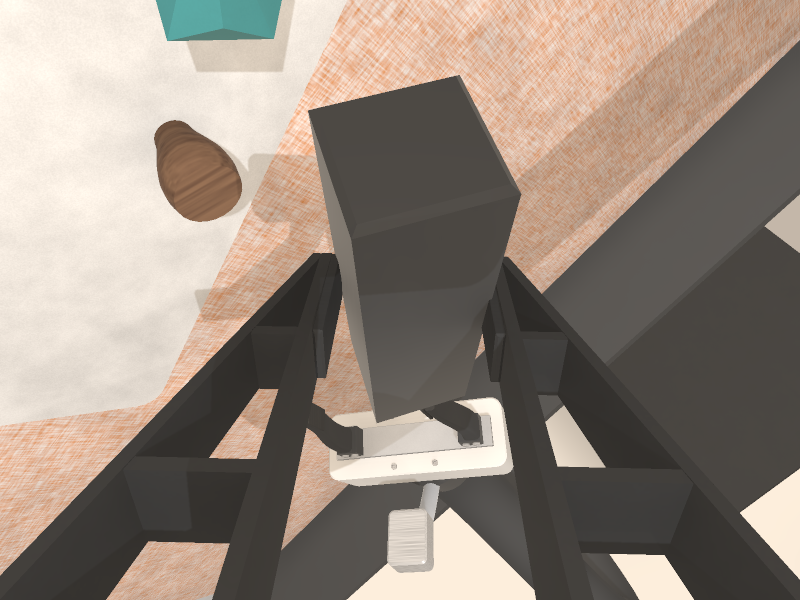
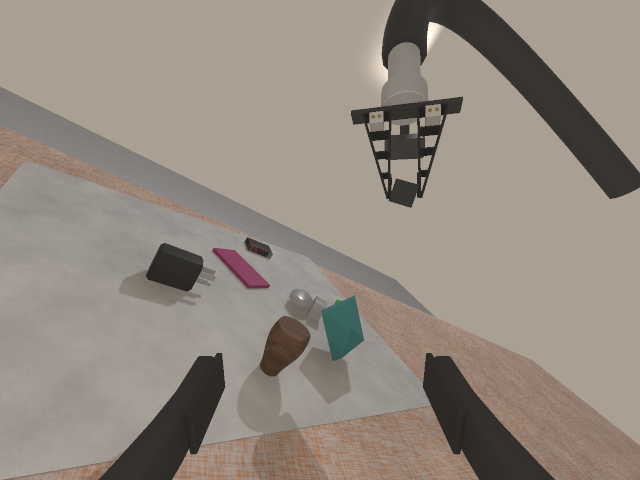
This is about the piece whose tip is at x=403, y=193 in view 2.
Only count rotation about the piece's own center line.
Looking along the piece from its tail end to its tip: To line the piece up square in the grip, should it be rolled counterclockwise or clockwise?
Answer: Clockwise

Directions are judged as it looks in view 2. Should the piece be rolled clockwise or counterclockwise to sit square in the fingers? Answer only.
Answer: Counterclockwise

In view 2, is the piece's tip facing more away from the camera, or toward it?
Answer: Toward
